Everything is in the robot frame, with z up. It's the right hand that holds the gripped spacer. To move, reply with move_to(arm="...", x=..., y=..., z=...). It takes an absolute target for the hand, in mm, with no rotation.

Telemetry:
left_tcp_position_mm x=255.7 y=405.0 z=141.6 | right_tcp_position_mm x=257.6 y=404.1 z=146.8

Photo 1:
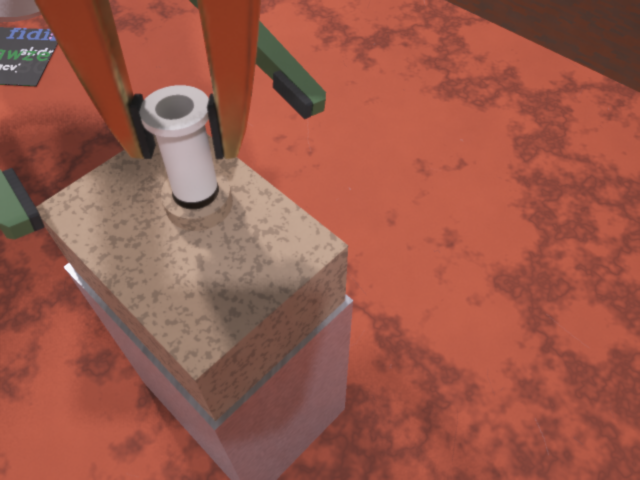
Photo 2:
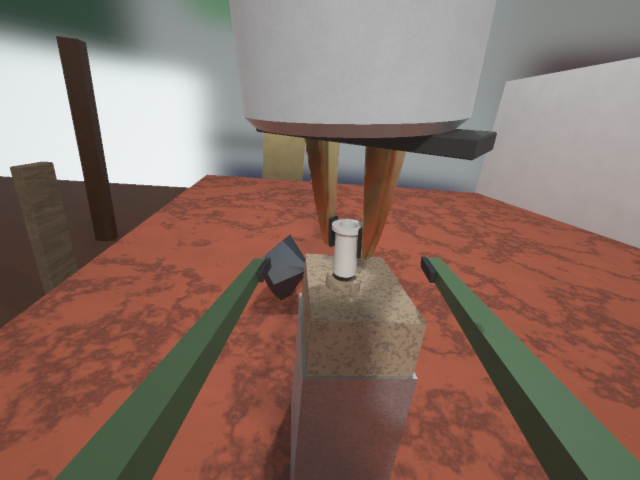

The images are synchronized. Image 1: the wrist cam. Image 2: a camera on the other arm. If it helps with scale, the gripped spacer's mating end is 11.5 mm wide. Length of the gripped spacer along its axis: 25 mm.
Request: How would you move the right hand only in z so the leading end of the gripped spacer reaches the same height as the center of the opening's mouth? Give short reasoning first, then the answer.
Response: Now at x=257.6 y=404.1 z=146.8
Move by x=0.0 y=0.0 z=-2.4
x: 257.6 + 0.0 = 257.6
y: 404.1 + 0.0 = 404.1
z: 146.8 - 2.4 = 144.4
Final answer: move_to(arm="right", x=257.6, y=404.1, z=144.4)
